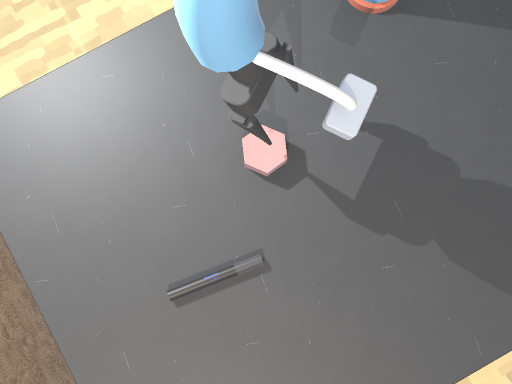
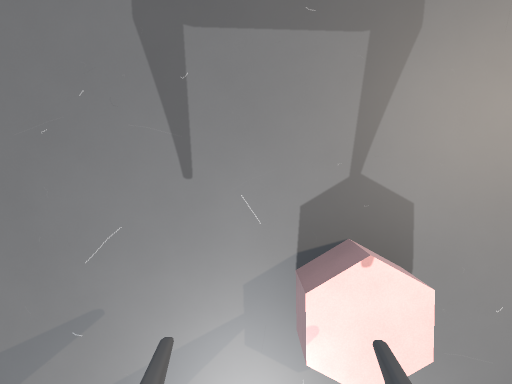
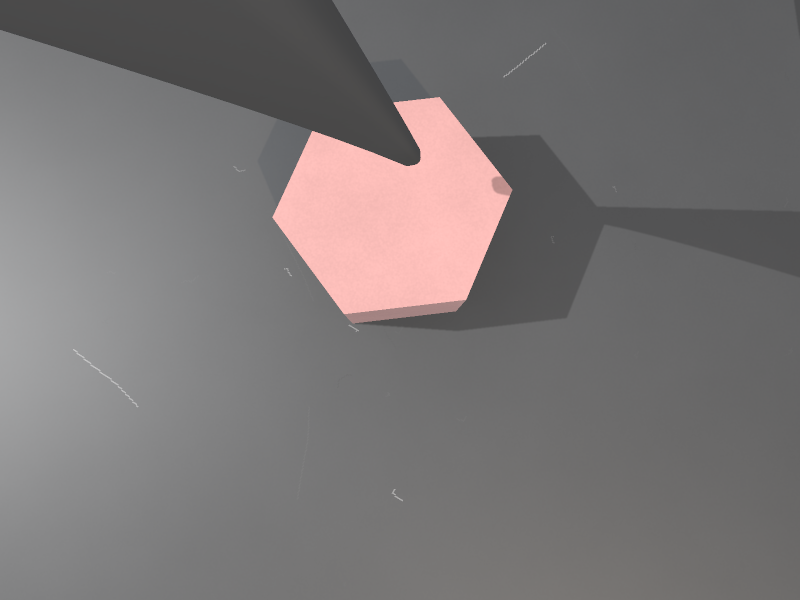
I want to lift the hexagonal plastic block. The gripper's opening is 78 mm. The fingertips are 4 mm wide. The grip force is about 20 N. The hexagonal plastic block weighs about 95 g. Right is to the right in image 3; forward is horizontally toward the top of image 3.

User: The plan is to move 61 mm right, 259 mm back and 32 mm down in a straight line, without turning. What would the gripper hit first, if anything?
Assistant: Nothing
